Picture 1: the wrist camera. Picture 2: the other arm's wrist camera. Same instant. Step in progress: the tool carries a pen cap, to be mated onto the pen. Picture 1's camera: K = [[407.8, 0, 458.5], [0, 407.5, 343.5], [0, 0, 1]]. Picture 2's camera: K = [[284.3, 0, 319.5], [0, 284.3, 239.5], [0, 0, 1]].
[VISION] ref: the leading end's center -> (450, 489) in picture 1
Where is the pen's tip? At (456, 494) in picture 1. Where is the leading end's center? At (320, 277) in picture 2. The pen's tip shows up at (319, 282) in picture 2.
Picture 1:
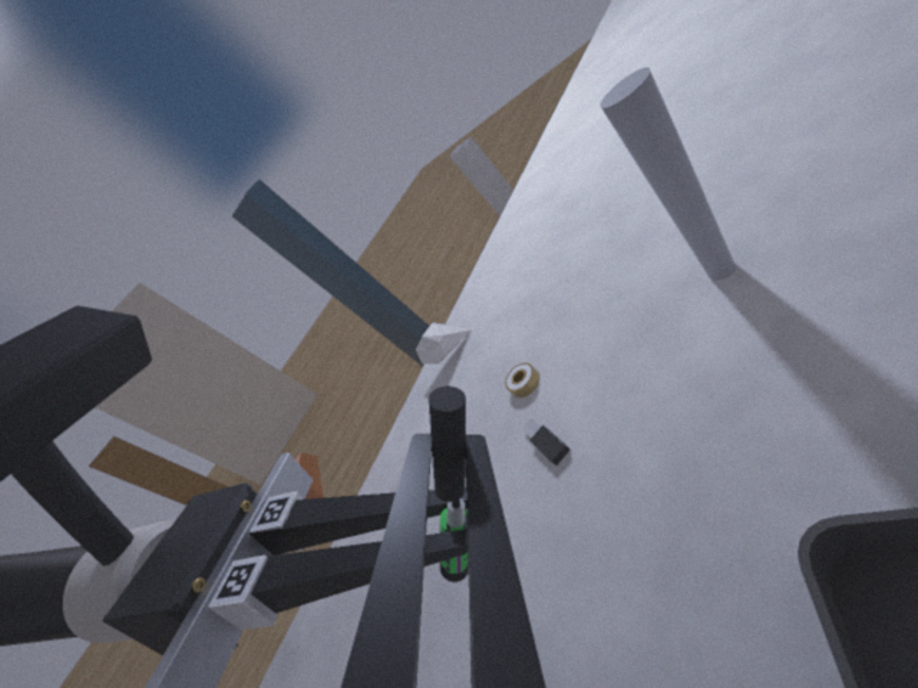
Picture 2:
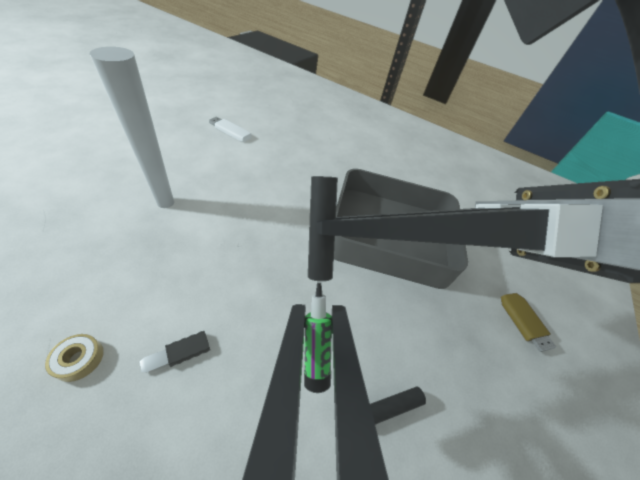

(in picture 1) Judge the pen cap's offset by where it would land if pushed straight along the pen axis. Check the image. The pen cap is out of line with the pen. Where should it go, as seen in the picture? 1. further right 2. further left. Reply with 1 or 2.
1
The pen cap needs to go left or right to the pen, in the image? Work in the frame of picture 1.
Right
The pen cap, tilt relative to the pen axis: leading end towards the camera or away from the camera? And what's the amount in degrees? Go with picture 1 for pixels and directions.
1 deg away
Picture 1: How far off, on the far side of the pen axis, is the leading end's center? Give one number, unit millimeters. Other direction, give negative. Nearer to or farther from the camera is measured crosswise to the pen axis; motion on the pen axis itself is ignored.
-0.2
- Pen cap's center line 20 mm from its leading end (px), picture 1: (448, 448)
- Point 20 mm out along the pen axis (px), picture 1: (457, 453)
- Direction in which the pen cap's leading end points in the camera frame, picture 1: [0.01, 0.82, 0.57]
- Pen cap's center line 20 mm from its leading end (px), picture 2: (322, 229)
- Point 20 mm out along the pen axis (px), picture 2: (320, 235)
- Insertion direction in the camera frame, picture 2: [-0.02, 0.99, 0.13]
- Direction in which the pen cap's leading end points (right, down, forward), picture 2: [-0.04, 0.99, 0.16]
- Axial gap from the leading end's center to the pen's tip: 2.8 mm
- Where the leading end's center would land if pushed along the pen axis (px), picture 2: (320, 284)
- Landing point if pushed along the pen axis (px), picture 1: (450, 494)
